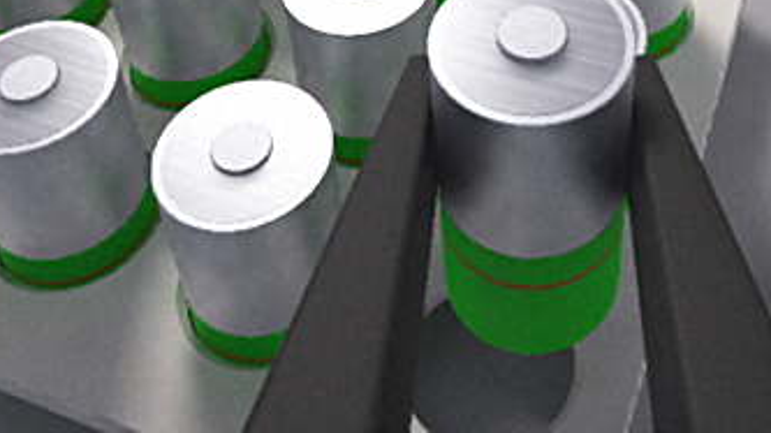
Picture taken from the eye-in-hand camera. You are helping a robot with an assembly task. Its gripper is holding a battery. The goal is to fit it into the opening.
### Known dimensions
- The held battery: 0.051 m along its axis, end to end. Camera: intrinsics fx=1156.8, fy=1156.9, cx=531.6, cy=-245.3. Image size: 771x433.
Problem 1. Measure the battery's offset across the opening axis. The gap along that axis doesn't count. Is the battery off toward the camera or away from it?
away
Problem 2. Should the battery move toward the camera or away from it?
toward
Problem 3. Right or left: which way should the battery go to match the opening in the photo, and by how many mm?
Left, 7.0 mm
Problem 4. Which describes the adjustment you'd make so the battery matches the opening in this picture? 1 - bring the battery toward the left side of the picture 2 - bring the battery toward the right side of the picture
1
